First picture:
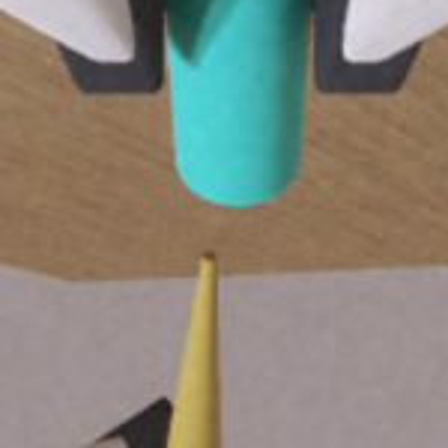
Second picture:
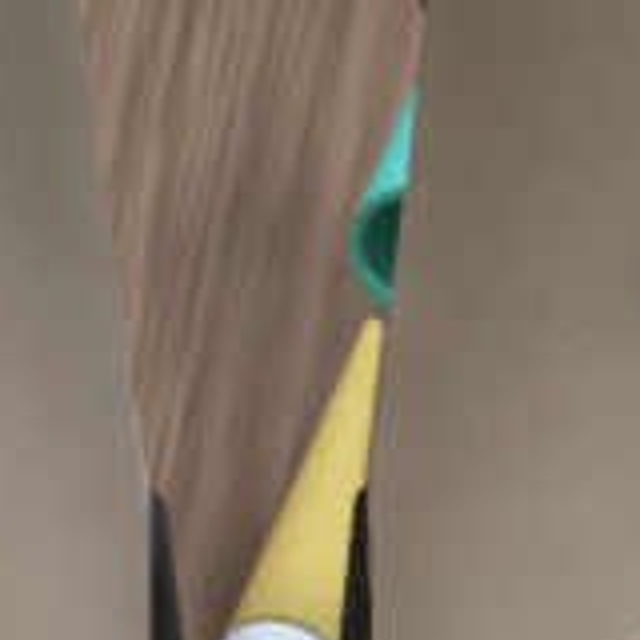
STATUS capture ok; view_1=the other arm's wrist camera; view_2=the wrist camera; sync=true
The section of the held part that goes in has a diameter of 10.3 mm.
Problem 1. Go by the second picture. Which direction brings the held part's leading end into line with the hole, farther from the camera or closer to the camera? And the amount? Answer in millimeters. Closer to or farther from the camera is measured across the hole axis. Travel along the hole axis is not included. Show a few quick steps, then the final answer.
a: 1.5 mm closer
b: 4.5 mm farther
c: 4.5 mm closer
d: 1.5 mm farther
The second picture: leading end at (372, 328), hole at (415, 254)
The first picture: leading end at (209, 256), hole at (238, 157)
Let g be the gap along the axis, d the offset away from the second picture's camera, and s the offset to the right in the second picture
s ≈ -1.3 mm
In the second picture it looks 8.0 mm out along the axis: 0.57 g + 0.82 d + 0.01 s = 8.0
In the first picture it looks 14.4 mm out along the axis: 0.63 g - 0.49 d + 0.6 s = 14.4
Solving: g = 20.6 mm, d = -4.5 mm
Answer: b
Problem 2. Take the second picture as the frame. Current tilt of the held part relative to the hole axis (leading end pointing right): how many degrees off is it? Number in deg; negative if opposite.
-4
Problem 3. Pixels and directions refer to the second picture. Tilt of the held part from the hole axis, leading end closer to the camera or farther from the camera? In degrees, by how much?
9° farther
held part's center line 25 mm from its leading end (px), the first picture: (201, 360)
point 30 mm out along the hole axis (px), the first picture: (238, 281)
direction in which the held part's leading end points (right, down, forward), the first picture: [0.07, -0.70, -0.71]
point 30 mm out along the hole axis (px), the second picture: (347, 423)
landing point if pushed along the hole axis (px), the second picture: (418, 215)
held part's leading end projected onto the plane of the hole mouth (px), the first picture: (206, 168)
